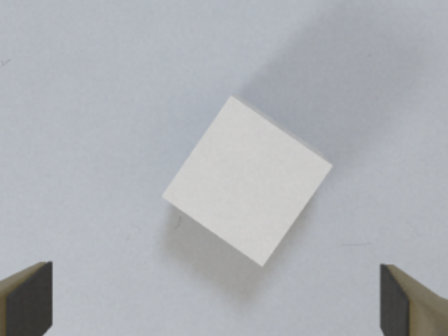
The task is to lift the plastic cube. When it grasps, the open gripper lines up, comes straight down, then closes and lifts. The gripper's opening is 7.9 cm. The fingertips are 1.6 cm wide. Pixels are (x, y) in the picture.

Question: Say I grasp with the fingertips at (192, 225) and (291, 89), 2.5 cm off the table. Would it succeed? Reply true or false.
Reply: true
